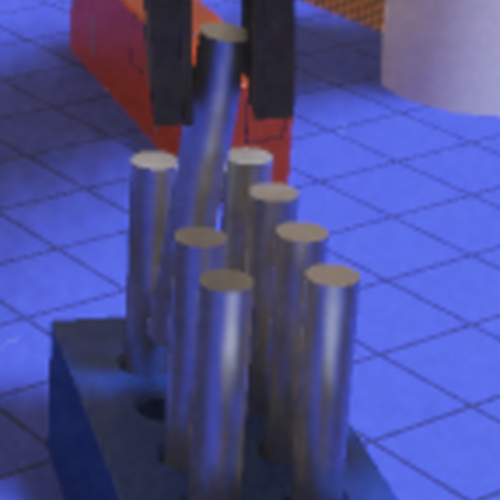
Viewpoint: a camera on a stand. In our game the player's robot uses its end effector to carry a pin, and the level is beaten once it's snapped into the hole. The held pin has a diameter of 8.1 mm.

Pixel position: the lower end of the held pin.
(171, 335)

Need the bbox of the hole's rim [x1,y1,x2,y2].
[139, 393, 193, 419]

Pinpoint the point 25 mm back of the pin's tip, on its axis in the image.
(194, 203)

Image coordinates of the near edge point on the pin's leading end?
(170, 347)

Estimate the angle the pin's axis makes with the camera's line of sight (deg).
61

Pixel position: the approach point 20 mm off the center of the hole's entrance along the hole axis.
(171, 299)

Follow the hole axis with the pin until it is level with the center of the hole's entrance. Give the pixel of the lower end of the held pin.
(168, 397)

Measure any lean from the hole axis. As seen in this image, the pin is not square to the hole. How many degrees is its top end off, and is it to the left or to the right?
6 degrees, to the right

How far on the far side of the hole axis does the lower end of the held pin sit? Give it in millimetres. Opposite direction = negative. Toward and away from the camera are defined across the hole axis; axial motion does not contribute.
3

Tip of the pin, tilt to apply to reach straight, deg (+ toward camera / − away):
3°

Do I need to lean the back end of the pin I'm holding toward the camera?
No.
